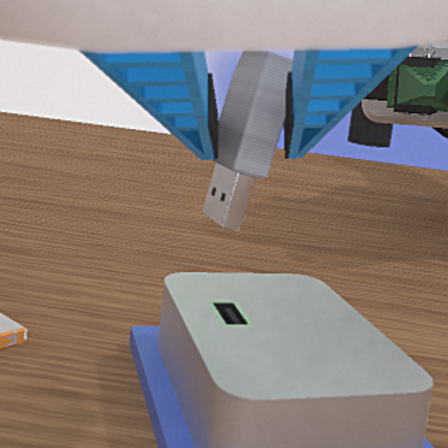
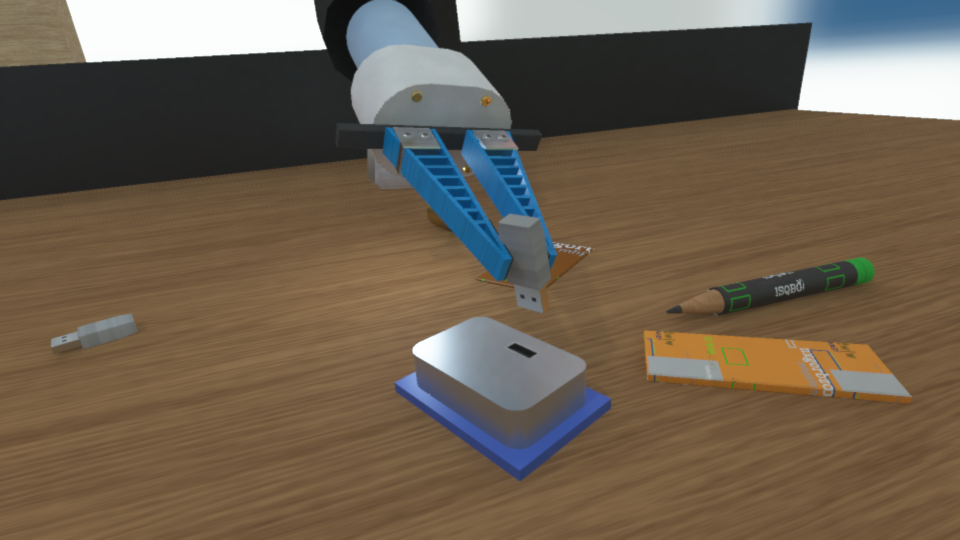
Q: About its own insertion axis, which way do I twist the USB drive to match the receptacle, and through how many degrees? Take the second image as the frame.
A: Clockwise, through 8 degrees.

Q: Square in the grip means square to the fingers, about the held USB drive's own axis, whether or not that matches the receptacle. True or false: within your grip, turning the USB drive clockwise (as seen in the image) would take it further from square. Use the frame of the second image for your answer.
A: False

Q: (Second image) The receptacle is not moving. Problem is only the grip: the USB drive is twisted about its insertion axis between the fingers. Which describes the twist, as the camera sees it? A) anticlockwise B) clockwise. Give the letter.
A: A

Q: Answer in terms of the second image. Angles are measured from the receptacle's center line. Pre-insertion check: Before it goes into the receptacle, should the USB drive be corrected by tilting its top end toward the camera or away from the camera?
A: Its top end should be tilted 9° away from the camera.

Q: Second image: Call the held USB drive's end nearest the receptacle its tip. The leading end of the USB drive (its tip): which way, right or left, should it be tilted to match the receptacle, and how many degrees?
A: Left, 7°

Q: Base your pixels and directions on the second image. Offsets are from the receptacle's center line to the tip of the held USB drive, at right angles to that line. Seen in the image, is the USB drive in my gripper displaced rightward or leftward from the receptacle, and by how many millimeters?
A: Rightward, 5 mm

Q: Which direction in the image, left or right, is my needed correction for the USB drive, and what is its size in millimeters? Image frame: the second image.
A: Left, 5 mm

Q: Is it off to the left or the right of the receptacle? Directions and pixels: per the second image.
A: right
